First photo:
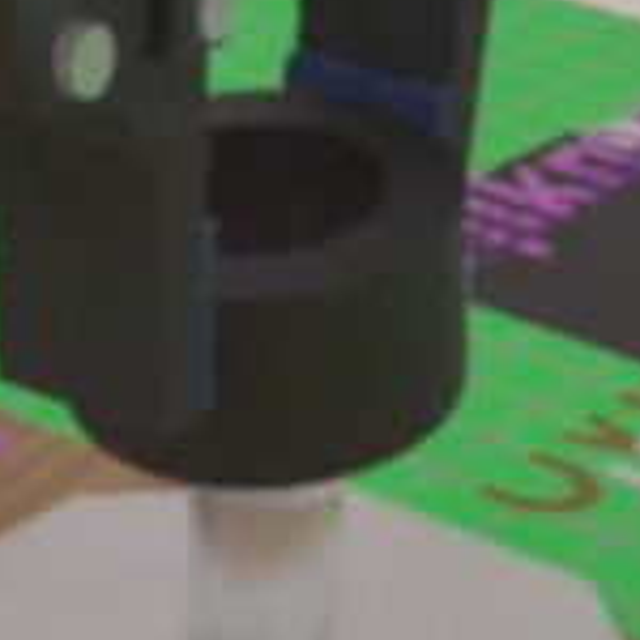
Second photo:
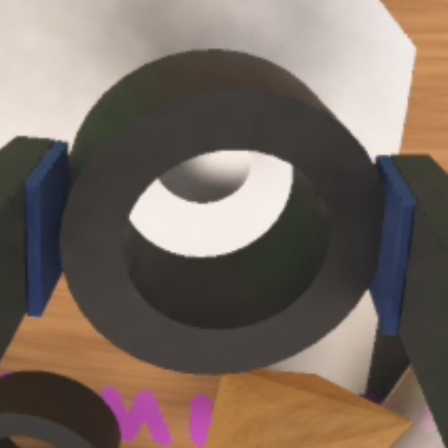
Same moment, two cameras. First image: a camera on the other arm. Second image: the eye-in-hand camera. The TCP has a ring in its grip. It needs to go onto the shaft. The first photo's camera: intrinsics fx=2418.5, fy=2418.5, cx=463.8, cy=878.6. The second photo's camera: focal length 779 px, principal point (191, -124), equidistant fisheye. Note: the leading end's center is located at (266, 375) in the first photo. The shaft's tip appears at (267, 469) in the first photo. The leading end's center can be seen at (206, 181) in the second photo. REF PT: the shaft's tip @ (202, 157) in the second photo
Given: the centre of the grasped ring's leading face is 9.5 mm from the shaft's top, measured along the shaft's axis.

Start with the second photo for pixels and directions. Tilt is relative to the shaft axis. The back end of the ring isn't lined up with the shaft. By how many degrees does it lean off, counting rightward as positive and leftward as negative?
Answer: +10°
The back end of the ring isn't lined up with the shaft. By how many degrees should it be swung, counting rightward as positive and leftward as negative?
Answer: -10°
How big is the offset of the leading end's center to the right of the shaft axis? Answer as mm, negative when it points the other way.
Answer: +1.0
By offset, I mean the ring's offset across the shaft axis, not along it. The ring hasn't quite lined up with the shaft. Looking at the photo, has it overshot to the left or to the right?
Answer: It has overshot to the right.
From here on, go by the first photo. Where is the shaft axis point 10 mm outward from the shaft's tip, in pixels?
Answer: (273, 366)
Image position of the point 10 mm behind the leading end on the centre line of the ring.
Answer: (258, 272)
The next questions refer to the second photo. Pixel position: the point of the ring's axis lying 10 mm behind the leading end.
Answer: (218, 214)
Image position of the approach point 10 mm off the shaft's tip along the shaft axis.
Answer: (198, 182)
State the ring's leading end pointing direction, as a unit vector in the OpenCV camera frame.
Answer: [-0.11, -0.01, 0.99]
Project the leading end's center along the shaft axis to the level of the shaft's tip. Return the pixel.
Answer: (209, 157)
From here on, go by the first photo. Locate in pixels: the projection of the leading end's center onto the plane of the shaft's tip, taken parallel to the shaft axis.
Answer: (261, 473)
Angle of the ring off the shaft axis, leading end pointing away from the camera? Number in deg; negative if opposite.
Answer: +7
